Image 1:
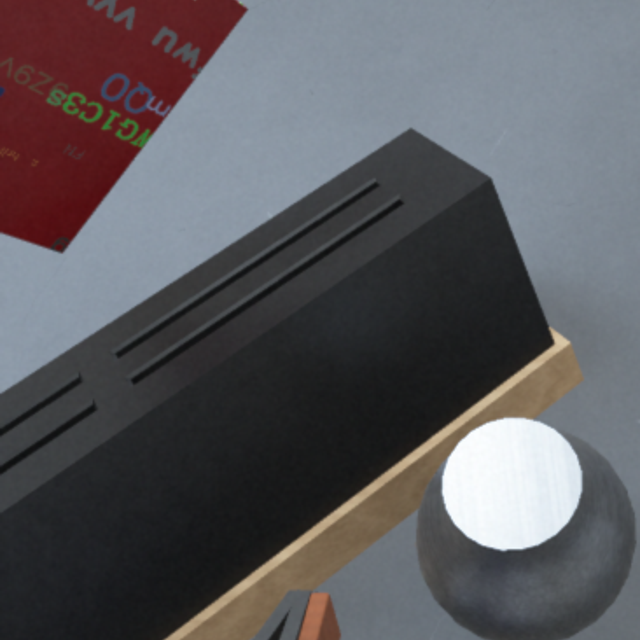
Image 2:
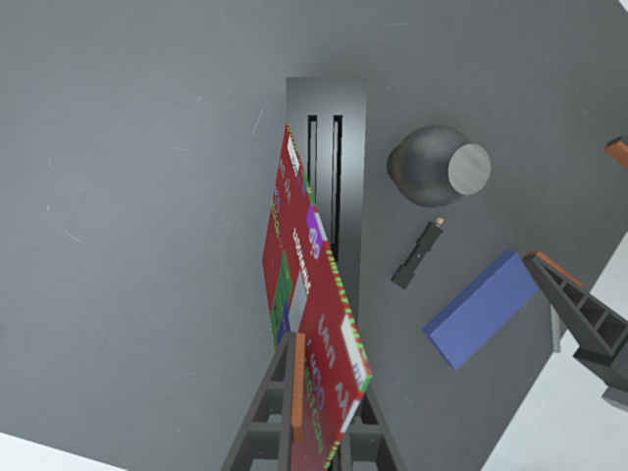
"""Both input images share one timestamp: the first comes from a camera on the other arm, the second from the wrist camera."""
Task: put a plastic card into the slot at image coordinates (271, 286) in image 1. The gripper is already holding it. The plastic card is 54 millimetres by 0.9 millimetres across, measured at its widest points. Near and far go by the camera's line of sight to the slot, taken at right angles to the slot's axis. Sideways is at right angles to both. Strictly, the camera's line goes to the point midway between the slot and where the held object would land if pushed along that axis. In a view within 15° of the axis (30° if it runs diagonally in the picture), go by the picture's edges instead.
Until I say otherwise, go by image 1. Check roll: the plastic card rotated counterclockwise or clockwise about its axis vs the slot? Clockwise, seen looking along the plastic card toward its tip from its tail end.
clockwise
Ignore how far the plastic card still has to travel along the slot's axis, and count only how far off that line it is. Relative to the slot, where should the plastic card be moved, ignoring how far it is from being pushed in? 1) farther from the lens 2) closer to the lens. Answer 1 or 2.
2
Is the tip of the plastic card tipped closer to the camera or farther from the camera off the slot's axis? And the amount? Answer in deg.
15° farther
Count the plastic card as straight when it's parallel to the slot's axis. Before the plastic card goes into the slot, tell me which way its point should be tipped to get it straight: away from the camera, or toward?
Toward
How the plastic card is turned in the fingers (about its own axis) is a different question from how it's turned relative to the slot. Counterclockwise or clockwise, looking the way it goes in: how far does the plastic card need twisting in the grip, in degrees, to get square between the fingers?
counterclockwise, 12 degrees
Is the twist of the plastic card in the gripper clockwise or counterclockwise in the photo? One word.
clockwise
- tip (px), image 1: (151, 135)
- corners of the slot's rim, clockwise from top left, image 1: (128, 377), (398, 196), (404, 201), (132, 384)
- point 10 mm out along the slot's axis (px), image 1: (241, 242)
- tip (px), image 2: (273, 199)
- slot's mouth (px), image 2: (336, 191)
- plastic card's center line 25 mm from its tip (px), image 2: (283, 247)
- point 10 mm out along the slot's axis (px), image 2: (337, 194)
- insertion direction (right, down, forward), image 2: [0.02, -0.20, 0.98]
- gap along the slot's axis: 0.0233 m
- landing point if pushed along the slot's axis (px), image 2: (279, 192)
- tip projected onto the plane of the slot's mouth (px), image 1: (224, 240)
